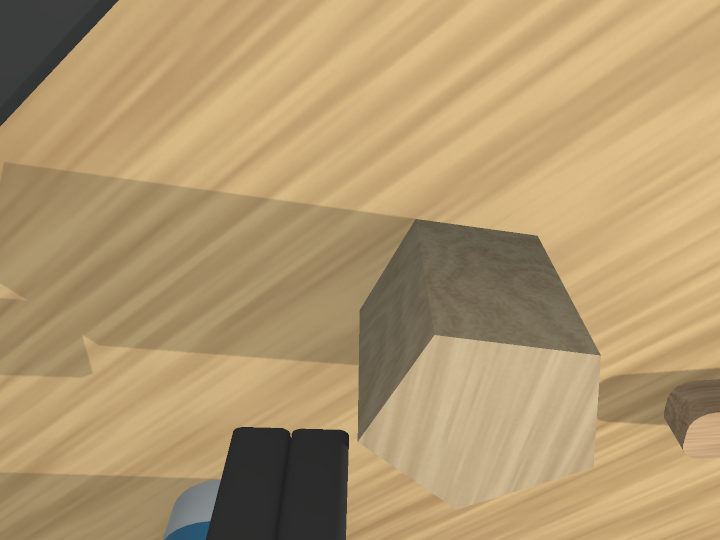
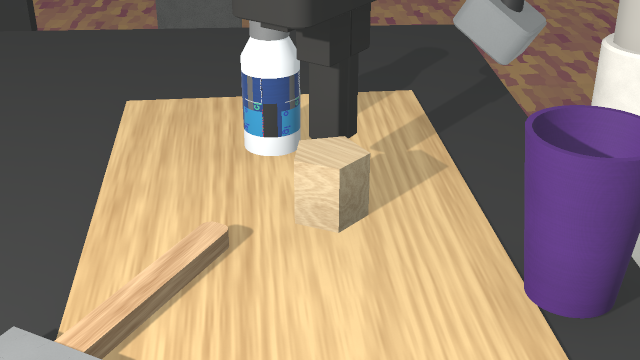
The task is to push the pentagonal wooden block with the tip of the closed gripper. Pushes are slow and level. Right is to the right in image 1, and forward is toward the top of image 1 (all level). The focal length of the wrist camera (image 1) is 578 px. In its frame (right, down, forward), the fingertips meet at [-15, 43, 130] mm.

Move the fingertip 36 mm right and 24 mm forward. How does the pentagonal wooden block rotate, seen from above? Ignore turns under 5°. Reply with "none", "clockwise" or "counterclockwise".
clockwise
